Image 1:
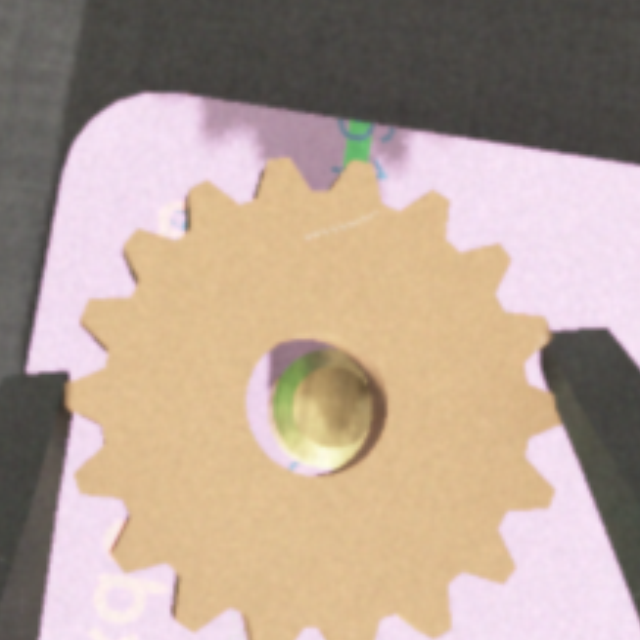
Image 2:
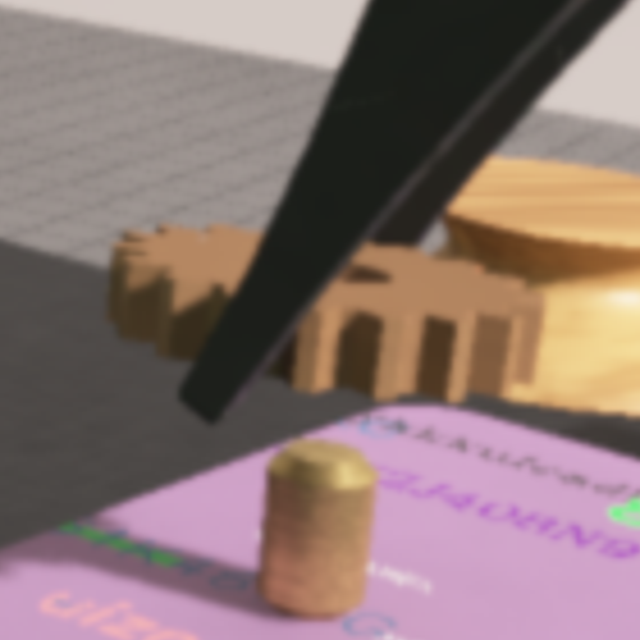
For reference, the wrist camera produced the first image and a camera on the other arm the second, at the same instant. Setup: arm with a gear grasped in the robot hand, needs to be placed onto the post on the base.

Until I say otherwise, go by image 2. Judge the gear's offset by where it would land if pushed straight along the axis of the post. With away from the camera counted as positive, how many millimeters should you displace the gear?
4 mm
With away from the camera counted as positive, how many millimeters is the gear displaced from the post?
-4 mm
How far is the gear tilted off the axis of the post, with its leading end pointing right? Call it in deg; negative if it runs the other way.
-1
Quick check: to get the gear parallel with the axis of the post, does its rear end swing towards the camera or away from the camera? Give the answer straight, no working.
Towards
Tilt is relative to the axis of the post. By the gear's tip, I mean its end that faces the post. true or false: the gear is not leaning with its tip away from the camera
true
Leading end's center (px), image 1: (305, 406)
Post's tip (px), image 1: (333, 407)
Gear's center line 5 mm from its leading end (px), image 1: (312, 404)
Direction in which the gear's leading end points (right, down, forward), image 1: [-0.06, 0.22, 0.97]
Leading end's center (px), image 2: (323, 344)
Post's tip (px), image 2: (324, 451)
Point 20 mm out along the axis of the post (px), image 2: (341, 273)
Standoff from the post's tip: 13 mm
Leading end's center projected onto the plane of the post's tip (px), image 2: (312, 460)
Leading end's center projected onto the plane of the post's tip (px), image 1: (296, 409)
